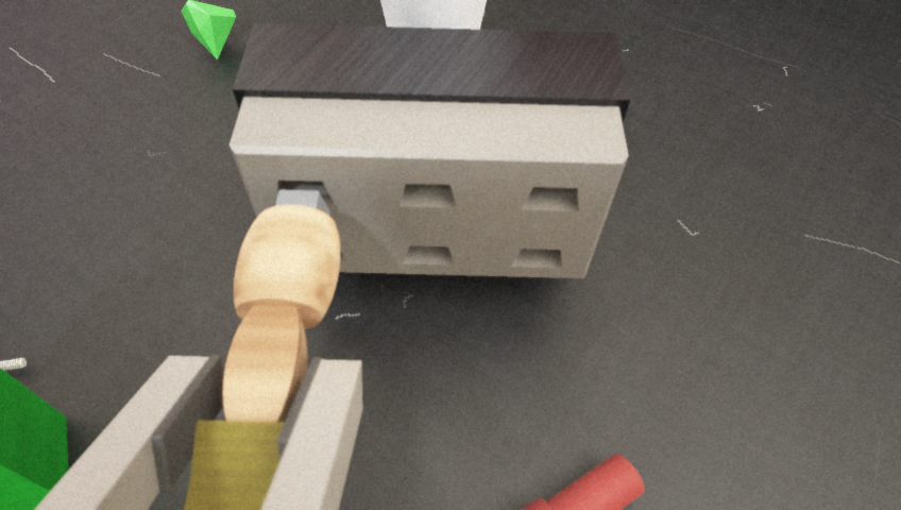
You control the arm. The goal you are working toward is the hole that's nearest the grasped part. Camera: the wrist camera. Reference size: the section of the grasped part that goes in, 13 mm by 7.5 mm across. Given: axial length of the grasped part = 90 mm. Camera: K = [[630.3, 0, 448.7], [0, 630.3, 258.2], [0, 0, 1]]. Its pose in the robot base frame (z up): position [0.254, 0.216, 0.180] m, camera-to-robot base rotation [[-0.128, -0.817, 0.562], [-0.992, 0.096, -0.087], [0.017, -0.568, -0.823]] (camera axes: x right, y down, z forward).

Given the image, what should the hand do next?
It's lined up and straight, so guide it straight in.
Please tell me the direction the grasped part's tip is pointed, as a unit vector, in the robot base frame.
[0.99, -0.15, 0.00]
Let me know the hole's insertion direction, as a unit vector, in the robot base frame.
[0.99, -0.15, 0.00]
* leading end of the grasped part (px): (302, 199)
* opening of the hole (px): (303, 192)
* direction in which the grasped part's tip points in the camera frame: [0.02, -0.82, 0.57]
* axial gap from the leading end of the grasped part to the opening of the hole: 2.3 mm
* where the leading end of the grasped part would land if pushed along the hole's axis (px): (303, 192)
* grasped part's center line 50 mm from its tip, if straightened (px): (264, 390)
